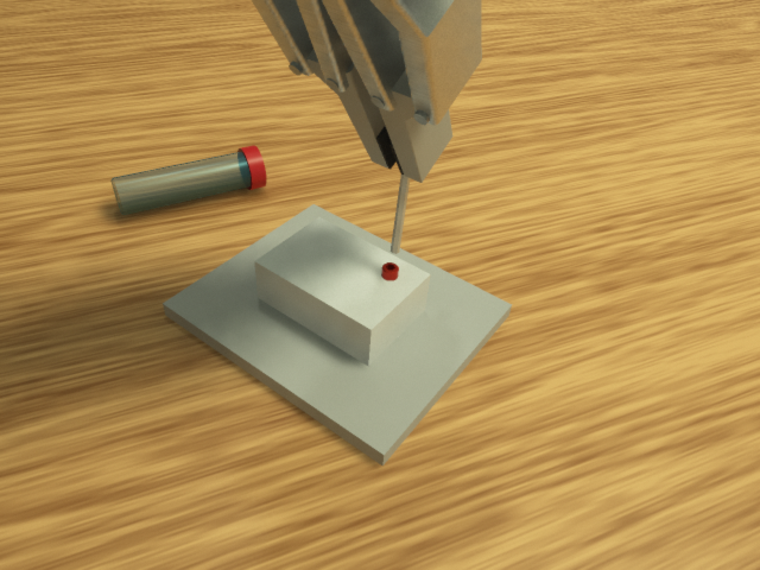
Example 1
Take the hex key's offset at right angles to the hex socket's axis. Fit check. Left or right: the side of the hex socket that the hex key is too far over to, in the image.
Right
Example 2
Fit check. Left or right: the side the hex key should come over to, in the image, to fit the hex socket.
Left
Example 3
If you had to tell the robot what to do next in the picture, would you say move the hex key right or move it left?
I'd say move it left.
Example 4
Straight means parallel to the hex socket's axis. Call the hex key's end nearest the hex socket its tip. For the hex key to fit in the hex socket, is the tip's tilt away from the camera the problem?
No
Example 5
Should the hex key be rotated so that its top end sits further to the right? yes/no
no
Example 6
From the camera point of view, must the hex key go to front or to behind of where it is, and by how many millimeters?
To front, 1.8 mm
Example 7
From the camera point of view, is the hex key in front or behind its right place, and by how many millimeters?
Behind, 1.8 mm
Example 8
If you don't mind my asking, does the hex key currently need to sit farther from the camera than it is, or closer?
closer
